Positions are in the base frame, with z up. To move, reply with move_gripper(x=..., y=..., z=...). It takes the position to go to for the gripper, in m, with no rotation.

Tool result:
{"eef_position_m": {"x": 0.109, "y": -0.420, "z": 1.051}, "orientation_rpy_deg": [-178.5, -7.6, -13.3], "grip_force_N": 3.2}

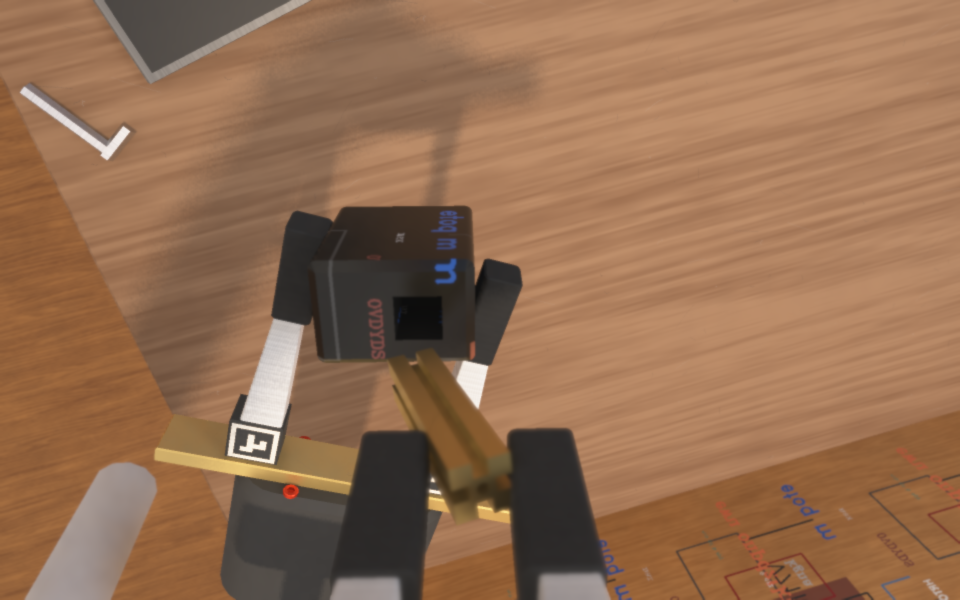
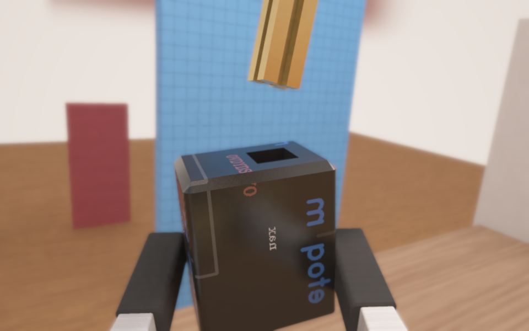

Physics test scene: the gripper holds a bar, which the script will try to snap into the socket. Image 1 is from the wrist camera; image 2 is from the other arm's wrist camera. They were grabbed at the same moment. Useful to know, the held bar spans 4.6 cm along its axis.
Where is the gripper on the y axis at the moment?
-0.420 m
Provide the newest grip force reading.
3.2 N
